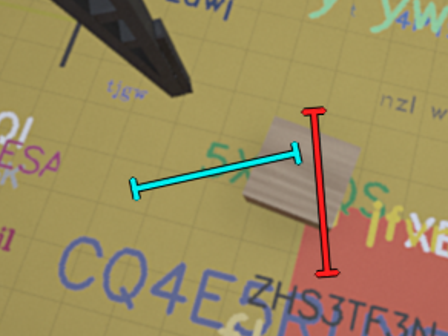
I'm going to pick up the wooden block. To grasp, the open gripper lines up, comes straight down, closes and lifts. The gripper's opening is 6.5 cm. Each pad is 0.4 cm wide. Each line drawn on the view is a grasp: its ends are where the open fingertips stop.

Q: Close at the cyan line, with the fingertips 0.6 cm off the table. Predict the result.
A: A finger hits the wooden block on the way in.
